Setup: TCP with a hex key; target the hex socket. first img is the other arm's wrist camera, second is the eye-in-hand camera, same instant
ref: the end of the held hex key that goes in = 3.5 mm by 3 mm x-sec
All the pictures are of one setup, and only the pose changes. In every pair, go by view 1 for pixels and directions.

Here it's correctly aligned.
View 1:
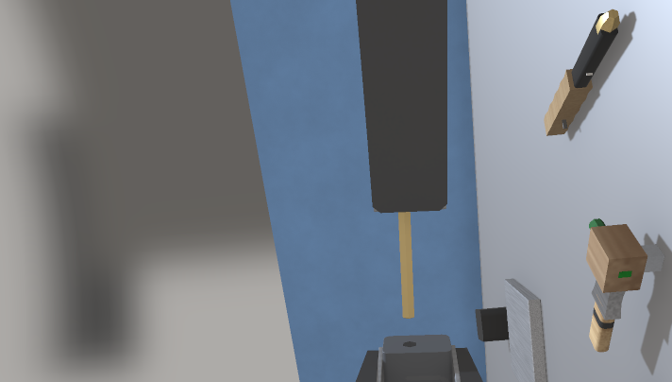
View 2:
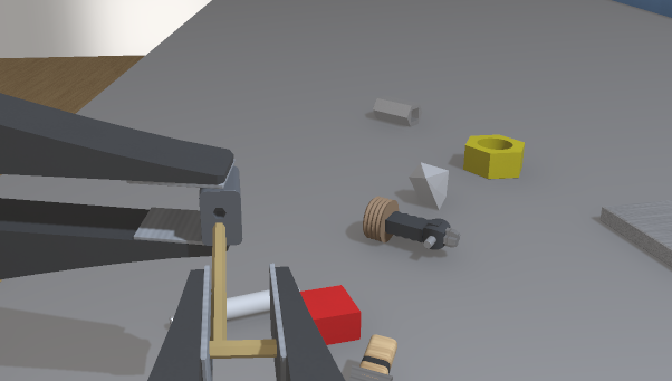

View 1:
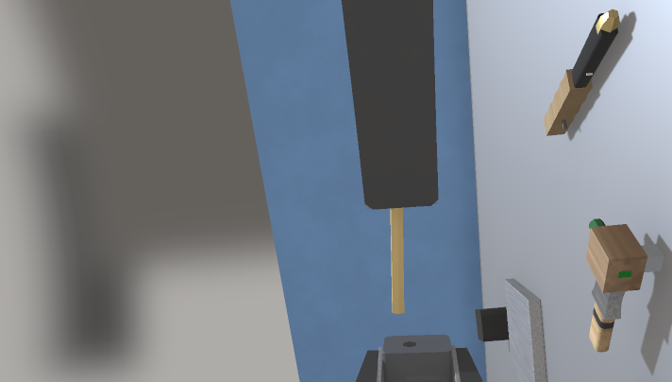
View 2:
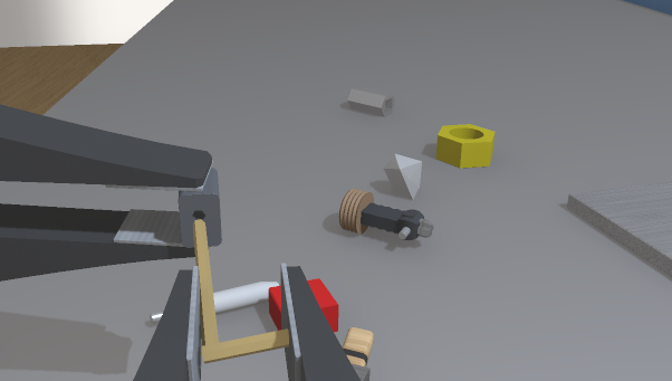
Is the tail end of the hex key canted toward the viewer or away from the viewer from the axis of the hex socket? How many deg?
2.6° away
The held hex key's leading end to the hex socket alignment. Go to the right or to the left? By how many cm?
0.27 cm right
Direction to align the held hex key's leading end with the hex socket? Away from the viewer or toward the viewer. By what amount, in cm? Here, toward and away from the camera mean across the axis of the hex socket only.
0.03 cm toward

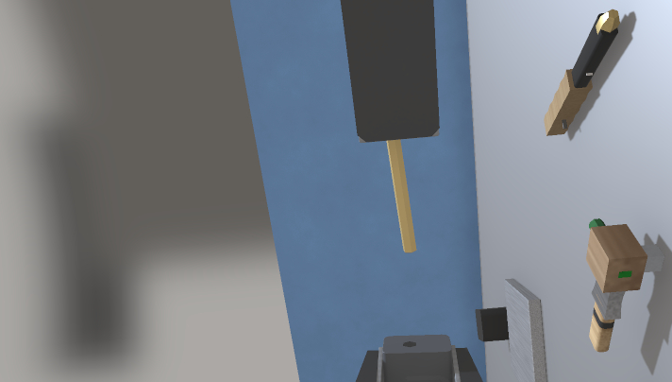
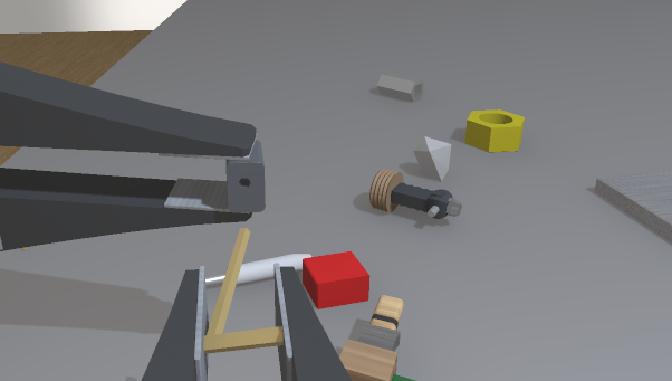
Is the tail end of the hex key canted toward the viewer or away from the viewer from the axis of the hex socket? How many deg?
10.0° toward
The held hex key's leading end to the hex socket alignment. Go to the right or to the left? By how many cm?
0.11 cm left
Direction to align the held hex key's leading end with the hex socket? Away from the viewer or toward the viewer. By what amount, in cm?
0.10 cm away

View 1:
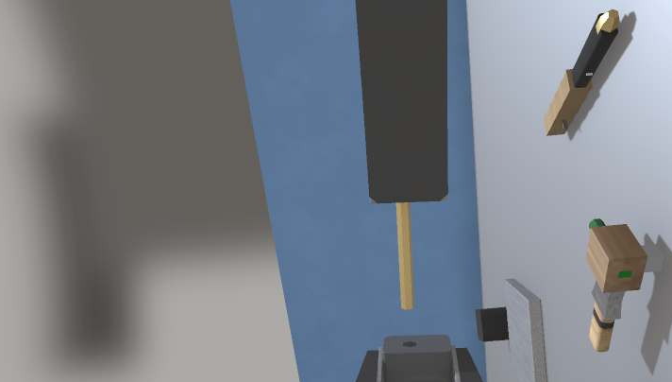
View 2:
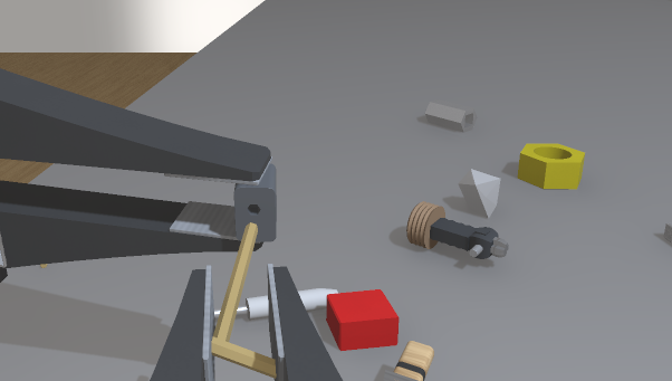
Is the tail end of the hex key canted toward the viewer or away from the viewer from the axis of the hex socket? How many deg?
5.6° toward
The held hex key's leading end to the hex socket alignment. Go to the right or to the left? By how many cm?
0.01 cm right
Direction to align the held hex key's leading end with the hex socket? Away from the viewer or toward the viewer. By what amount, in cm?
0.00 cm
